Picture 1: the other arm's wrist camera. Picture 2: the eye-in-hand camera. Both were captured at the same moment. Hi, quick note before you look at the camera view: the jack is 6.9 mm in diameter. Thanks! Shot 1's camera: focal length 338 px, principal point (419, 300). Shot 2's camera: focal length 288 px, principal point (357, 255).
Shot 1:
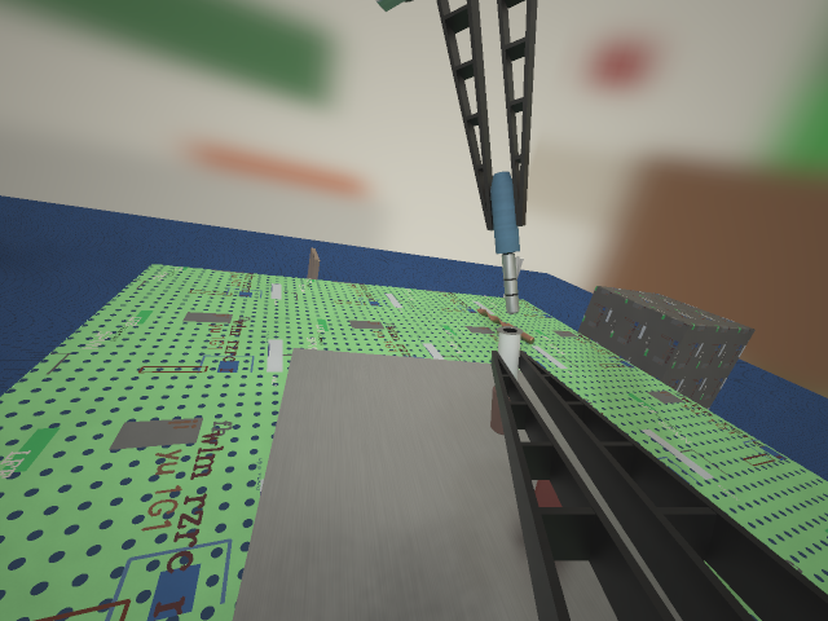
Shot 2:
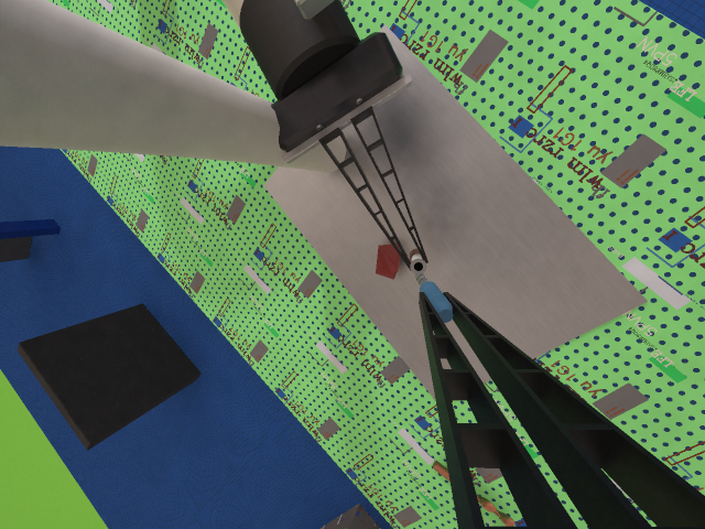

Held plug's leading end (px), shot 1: (513, 313)
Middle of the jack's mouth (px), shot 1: (510, 330)
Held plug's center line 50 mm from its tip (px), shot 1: (504, 211)
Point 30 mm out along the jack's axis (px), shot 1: (514, 269)
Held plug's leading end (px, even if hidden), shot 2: (418, 275)
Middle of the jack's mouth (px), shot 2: (418, 266)
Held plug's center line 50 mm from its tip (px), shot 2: (436, 302)
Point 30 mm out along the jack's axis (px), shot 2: (419, 275)
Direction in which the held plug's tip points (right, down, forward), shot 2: [0.01, -0.24, 0.97]
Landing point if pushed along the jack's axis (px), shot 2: (418, 273)
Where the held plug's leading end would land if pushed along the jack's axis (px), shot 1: (512, 327)
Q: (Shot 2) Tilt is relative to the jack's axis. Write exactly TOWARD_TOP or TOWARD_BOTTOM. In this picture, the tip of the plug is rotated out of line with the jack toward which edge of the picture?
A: TOWARD_TOP
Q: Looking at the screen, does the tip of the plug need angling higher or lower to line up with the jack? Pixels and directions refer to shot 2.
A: Lower
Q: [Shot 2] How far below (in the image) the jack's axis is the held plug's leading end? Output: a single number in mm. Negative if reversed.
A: +5.1
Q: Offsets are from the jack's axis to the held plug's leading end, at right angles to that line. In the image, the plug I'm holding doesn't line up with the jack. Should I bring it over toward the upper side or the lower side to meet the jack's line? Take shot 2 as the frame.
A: upper
